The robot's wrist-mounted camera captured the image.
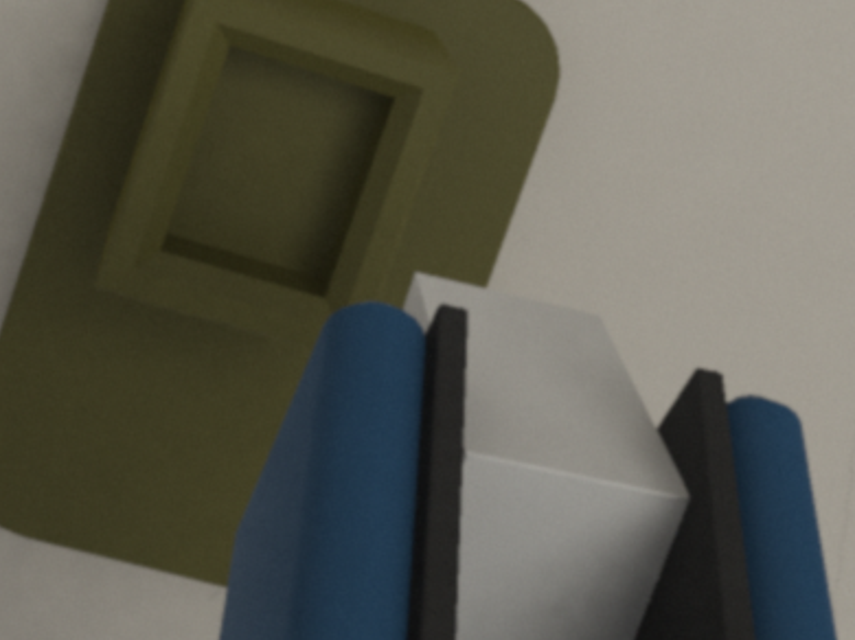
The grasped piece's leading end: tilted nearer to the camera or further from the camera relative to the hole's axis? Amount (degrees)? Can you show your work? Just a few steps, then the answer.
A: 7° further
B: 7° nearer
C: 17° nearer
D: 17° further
Leading end at (468, 407)
20 mm back along its center line: (527, 607)
If it were straight, that would be at (525, 566)
The difference has a component of 41.5 px further from the camera
At about 18.23 px/mm, that's 41.5 / 18.23 = 2.3 mm
Its rear end leans asin(2.3 / 20) = 7° that way, so its leading end points nearer to the camera
Answer: B
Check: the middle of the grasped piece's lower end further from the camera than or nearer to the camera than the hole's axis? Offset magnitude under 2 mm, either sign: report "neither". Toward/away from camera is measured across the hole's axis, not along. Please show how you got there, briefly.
Leading end at (468, 407), hole at (278, 179)
Gap along the axis ≈ 39.7 mm
Pushed straight in, it lands at (402, 223)
Its miss has a component of 72.3 px further from the camera
Scale that way ≈ 11.34 px/mm
Offset = 72.3 / 11.34 = 6.4 mm
Answer: Further
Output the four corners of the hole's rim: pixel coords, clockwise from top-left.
(229, 48), (397, 102), (326, 305), (159, 257)
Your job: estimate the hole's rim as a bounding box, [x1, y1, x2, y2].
[159, 48, 397, 305]
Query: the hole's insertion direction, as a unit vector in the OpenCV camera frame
[-0.15, -0.17, 0.97]
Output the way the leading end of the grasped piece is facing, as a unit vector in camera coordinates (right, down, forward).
[-0.15, -0.29, 0.95]
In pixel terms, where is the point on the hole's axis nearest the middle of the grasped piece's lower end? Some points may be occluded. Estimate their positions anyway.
(297, 350)
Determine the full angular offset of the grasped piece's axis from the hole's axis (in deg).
7
